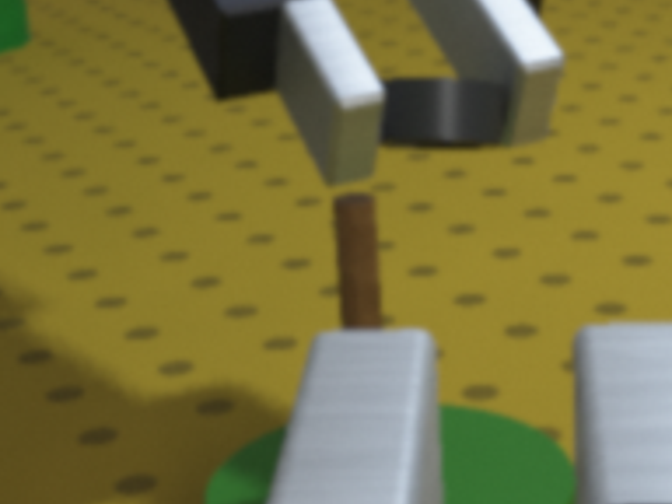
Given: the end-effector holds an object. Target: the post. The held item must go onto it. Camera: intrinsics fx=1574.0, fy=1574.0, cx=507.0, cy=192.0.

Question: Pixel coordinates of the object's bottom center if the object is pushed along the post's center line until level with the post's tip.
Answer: (435, 200)
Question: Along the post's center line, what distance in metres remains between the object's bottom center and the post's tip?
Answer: 0.0106 m
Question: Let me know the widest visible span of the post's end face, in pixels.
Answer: 43 px
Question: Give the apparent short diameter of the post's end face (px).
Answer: 12 px
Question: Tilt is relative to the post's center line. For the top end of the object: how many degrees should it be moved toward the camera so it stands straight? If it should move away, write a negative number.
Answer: +19°
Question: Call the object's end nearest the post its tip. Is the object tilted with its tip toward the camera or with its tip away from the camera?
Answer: It's tilted 19° with its tip toward the camera.
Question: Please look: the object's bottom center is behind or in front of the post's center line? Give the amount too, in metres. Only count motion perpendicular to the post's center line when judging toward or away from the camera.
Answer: Unclear from this view: somewhere between 0.0060 m in front and 0.0040 m behind. A closer look or another angle would help.
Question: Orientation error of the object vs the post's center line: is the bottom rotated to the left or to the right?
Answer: left
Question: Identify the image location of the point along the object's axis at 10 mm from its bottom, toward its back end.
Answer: (433, 91)
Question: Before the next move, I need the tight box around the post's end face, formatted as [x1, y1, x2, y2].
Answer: [332, 192, 375, 205]
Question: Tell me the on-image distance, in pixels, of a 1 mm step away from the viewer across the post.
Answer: 1.6
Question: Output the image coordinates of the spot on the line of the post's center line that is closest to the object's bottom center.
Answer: (350, 144)
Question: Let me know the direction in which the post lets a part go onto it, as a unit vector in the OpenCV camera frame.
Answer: [0.03, 0.96, 0.29]
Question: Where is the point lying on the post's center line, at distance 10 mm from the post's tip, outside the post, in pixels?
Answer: (350, 147)
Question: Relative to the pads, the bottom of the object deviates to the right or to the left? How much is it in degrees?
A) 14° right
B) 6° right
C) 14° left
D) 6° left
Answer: C
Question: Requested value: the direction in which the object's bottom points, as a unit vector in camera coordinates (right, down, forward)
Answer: [-0.02, 1.00, -0.04]
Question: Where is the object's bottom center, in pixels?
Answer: (432, 145)
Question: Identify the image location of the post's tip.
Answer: (353, 198)
